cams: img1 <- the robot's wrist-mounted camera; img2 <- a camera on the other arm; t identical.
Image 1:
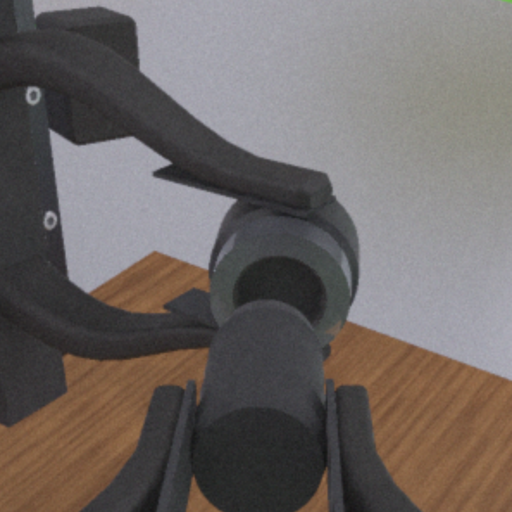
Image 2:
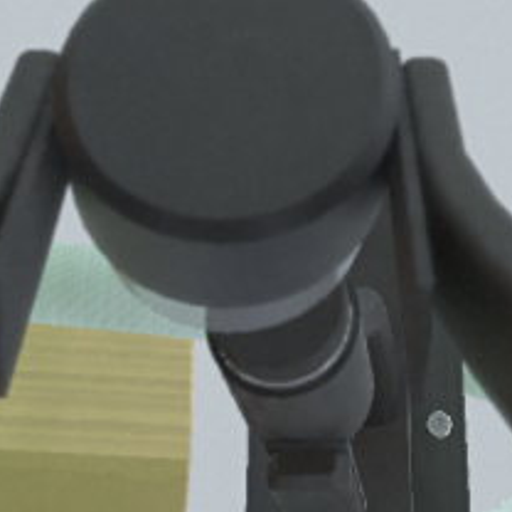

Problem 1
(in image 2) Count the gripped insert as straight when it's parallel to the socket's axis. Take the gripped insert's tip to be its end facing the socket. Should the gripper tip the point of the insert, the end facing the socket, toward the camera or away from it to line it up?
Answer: Away from it
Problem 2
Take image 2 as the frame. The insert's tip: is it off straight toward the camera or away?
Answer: Toward, by 3.3°.
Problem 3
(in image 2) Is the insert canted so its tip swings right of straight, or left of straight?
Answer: Left
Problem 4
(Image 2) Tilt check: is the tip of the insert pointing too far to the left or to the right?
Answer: left
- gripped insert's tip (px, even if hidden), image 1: (266, 343)
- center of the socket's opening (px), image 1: (279, 298)
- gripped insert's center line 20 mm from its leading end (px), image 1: (262, 399)
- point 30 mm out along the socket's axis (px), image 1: (265, 385)
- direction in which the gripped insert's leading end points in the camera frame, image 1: [0.00, -0.36, 0.93]
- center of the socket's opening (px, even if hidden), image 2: (232, 200)
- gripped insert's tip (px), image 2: (275, 299)
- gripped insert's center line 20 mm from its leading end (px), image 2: (293, 352)
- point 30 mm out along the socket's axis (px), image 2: (237, 317)
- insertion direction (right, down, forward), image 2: [0.04, -0.60, -0.80]
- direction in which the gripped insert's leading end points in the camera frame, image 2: [-0.08, -0.55, -0.83]
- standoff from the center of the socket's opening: 24.3 mm
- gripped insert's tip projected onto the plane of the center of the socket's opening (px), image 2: (276, 202)
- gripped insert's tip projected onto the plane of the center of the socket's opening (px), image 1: (278, 277)
